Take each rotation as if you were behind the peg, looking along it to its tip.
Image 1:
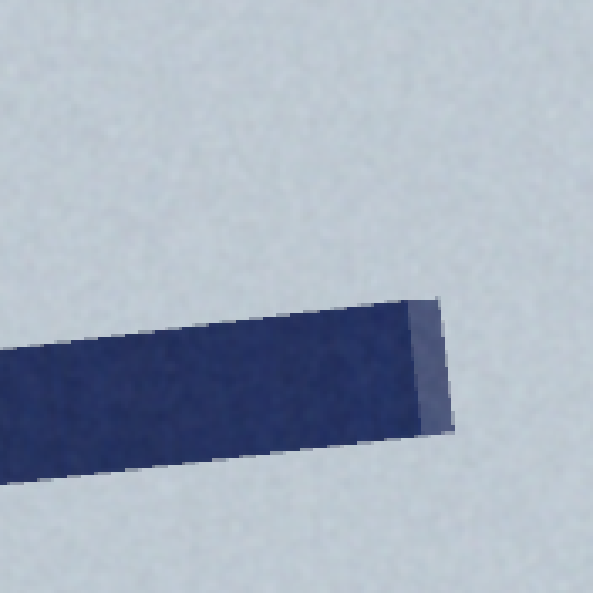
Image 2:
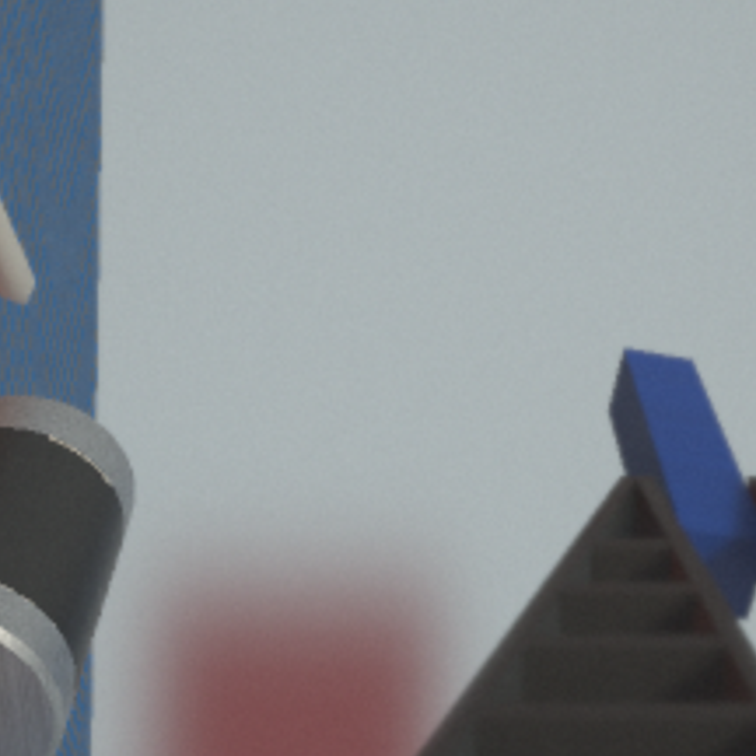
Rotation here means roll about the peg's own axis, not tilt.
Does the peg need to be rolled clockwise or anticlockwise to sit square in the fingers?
anticlockwise
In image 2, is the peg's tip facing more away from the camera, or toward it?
away
